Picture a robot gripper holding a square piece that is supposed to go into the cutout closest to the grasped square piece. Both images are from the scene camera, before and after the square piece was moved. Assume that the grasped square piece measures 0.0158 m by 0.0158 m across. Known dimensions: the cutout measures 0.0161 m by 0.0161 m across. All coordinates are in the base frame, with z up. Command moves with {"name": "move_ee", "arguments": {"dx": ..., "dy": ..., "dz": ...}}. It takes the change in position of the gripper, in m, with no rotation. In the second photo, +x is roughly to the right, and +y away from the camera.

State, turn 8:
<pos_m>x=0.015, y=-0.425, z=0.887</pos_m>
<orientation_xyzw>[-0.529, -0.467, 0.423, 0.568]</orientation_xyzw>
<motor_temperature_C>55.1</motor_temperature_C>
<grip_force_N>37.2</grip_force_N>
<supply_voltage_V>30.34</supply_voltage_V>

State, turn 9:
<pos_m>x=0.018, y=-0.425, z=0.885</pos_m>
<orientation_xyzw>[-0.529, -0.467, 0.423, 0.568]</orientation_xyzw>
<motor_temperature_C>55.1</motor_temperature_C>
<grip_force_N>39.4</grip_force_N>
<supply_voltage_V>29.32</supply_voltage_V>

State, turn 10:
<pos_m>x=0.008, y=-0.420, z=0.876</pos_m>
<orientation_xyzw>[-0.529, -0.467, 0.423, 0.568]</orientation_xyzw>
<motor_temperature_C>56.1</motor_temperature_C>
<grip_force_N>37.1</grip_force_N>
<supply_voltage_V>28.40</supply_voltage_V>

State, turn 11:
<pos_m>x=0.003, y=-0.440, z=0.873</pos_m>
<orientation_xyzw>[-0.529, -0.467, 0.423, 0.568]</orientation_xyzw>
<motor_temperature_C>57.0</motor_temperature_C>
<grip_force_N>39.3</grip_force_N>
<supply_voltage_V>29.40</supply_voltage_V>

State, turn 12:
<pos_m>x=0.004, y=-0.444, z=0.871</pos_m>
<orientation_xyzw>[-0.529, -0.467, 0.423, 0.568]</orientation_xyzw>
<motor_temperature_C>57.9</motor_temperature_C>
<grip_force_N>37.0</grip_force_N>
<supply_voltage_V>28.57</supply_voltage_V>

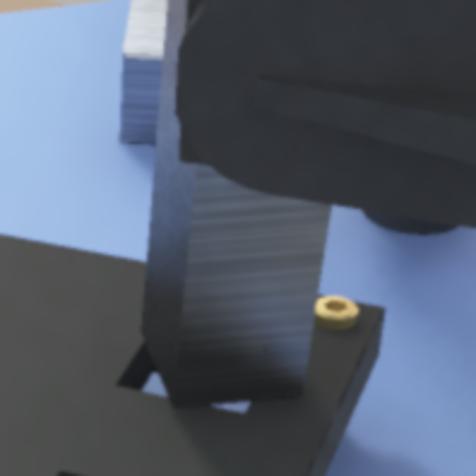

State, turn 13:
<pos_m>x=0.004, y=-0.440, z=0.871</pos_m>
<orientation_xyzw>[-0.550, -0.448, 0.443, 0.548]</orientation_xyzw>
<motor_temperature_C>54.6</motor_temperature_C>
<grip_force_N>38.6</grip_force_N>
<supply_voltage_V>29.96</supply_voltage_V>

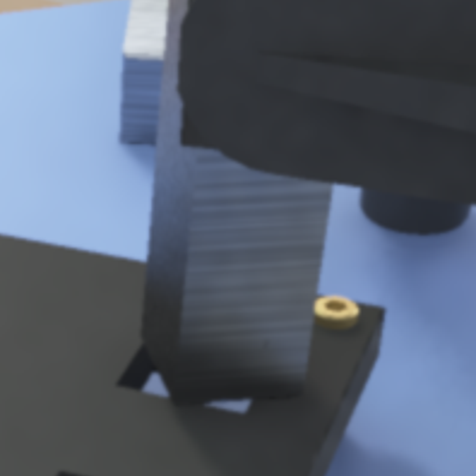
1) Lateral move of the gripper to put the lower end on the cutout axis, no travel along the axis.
{"name": "move_ee", "arguments": {"dx": -0.002, "dy": 0.001, "dz": 0.000}}
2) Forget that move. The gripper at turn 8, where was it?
x=0.015, y=-0.425, z=0.887
